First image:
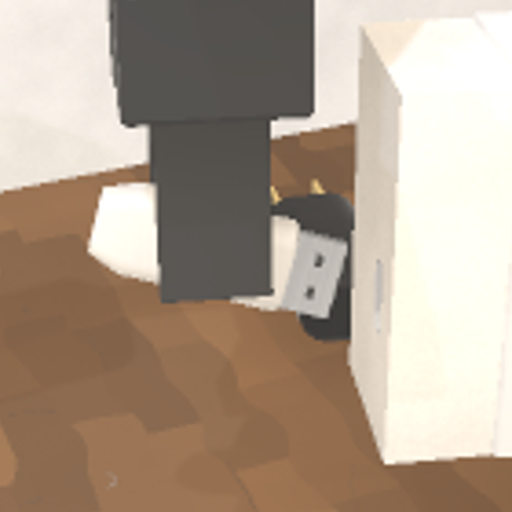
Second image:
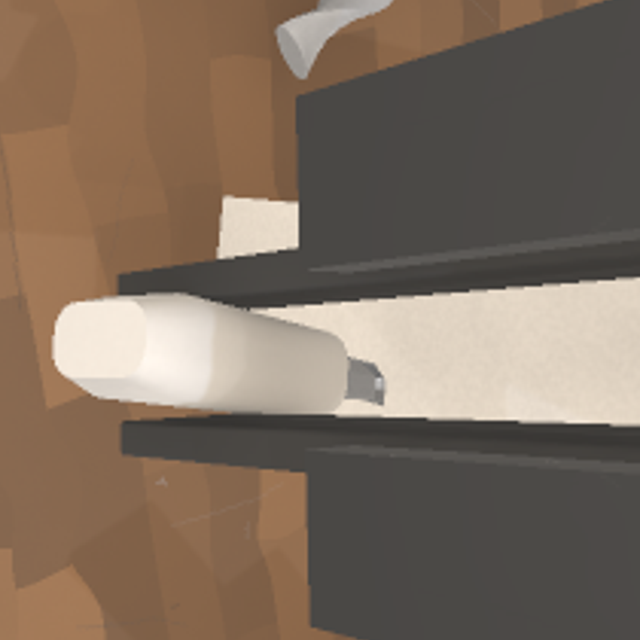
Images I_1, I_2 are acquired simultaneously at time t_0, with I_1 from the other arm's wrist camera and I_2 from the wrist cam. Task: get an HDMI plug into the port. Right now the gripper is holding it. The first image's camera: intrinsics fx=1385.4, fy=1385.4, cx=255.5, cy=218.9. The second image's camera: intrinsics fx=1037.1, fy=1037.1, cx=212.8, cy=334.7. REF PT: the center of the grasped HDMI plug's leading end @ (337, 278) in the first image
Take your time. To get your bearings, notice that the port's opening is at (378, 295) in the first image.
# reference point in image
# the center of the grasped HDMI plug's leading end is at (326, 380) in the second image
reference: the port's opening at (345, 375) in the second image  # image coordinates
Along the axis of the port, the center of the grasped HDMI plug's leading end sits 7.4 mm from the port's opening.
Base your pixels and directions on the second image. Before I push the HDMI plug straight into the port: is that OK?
No. Tilt the HDMI plug's rear end 6° down in the image and 17° away from the camera, pivoting on its tip. Turn it 11° clockwise, as seen from its rear end. Move the HDMI plug 0.6 mm up in the image and 4.0 mm away from the camera. Then slide it straight in.
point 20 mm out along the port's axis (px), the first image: (267, 304)
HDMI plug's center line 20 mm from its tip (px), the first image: (227, 251)
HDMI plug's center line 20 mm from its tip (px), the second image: (239, 364)
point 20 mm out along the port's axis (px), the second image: (229, 379)
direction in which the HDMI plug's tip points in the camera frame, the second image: [0.57, 0.12, 0.81]
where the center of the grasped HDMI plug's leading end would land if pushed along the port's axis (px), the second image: (367, 379)
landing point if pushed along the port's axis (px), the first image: (378, 275)
